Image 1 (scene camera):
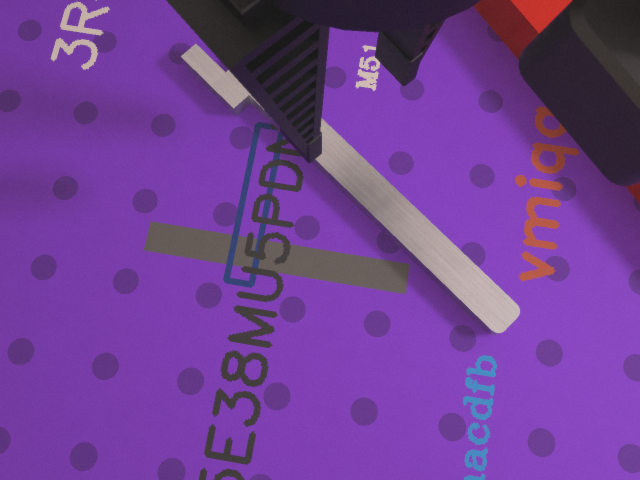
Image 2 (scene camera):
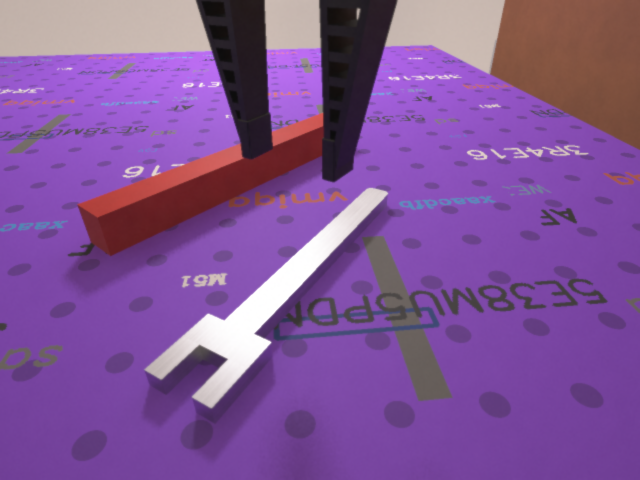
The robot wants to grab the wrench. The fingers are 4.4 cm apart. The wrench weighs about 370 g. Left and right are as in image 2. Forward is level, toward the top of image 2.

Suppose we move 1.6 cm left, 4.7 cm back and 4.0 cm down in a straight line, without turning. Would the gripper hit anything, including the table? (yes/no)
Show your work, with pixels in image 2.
Path of the gripper's tip: (295, 163) to (261, 280)
Height above the table: 7.6 cm to 3.6 cm
Nothing is in the way.
Answer: no
